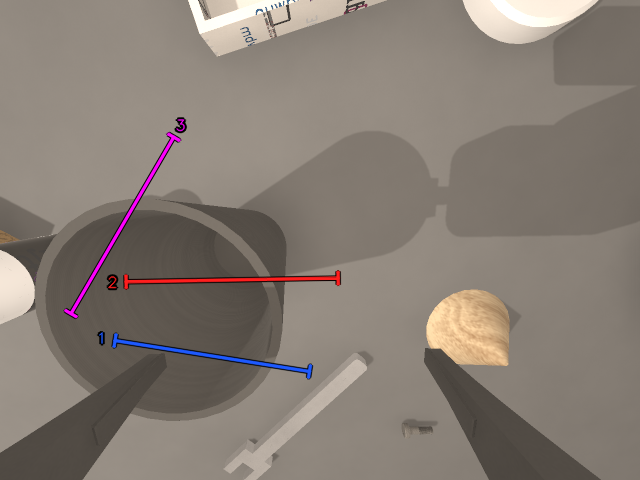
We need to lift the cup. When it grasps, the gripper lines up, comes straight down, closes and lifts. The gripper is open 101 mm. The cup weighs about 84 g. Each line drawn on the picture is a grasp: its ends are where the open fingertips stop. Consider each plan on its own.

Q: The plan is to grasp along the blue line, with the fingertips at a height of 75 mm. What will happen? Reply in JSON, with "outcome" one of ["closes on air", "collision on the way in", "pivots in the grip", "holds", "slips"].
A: {"outcome": "slips"}

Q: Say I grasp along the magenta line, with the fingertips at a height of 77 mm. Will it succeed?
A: No

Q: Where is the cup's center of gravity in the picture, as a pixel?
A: (224, 268)
